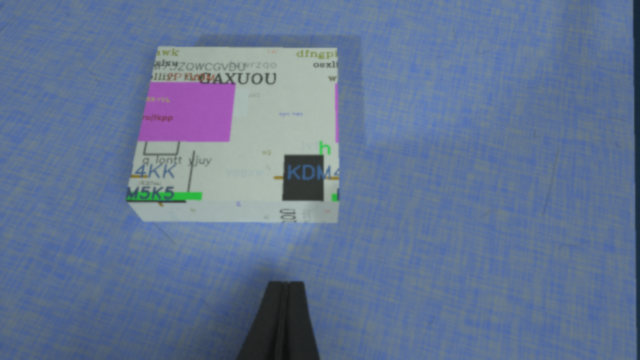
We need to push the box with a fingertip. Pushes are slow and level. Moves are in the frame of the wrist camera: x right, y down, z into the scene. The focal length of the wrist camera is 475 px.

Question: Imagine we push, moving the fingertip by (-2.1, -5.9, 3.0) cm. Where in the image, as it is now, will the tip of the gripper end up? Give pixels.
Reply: (239, 141)

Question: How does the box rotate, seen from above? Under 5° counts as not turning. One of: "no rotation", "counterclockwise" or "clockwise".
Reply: no rotation

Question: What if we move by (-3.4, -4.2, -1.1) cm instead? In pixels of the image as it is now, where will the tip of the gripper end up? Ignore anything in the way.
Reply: (175, 185)

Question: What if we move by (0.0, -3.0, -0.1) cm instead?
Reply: (286, 219)

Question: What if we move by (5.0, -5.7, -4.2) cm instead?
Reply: (476, 125)
